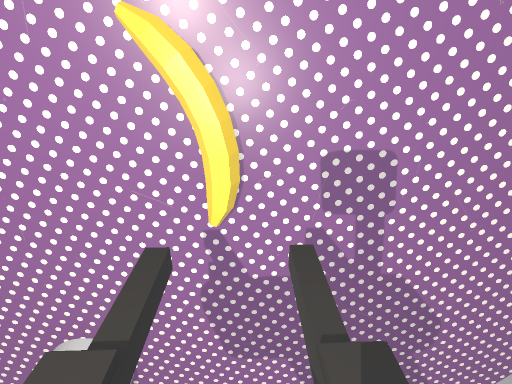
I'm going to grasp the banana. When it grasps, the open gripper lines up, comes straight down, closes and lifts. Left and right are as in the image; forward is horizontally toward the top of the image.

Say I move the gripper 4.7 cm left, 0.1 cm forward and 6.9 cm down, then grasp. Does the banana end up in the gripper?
No.
